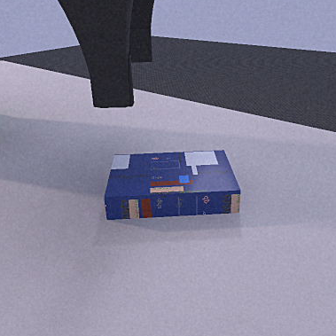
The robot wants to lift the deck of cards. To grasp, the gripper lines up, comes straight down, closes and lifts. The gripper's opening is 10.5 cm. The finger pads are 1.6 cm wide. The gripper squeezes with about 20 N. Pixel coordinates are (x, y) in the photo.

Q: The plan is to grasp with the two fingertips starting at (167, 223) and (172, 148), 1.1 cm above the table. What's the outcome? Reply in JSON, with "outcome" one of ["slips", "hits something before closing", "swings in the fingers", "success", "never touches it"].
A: {"outcome": "success"}
